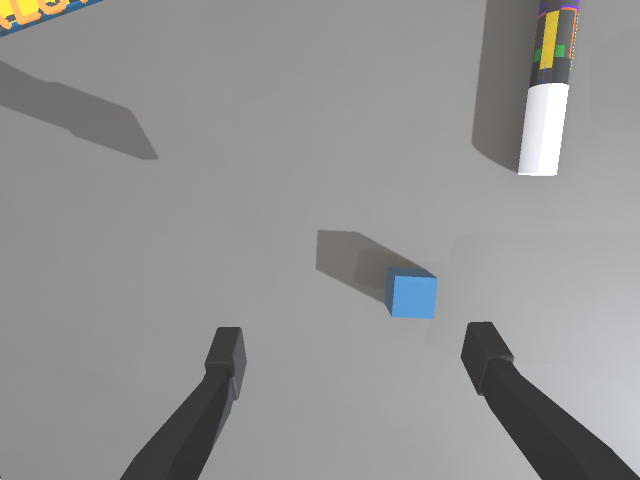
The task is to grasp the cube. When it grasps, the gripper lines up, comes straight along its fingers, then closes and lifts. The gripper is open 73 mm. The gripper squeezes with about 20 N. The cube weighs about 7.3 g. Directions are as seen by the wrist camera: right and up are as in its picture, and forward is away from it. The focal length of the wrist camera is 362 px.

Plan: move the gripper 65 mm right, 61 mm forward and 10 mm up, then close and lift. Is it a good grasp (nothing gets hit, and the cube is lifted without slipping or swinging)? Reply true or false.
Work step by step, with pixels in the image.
Open fingertips: (399, 290) and (544, 287)
Their height above the table: 10 mm
Way in: a finger hits the cube at (402, 317).
Answer: false

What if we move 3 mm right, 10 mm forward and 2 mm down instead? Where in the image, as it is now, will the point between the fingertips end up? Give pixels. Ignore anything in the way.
(360, 340)

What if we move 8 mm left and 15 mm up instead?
(329, 297)

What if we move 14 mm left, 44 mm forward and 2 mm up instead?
(313, 311)

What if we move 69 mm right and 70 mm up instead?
(559, 133)

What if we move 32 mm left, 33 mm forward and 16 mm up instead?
(270, 283)

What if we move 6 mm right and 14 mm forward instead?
(367, 332)
